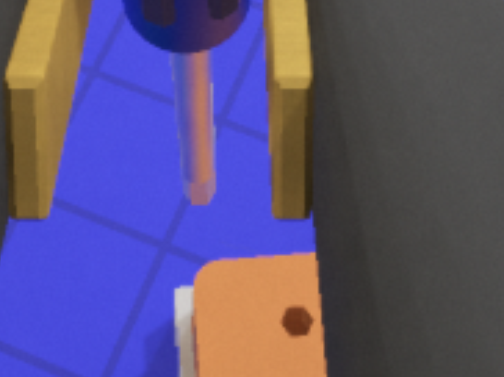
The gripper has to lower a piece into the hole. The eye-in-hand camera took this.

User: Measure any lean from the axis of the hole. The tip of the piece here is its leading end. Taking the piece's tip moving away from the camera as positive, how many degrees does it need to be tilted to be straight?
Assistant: -10°
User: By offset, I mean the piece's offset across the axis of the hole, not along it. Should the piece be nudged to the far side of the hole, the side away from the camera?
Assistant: Yes
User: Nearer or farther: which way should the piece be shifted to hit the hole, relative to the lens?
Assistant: Farther
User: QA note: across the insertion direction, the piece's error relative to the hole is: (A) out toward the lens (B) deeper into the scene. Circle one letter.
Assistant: A
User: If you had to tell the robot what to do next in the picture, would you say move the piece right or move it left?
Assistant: I'd say move it right.
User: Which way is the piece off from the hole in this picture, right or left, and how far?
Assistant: Left, 15.0 mm
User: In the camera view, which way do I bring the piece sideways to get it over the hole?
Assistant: To the right
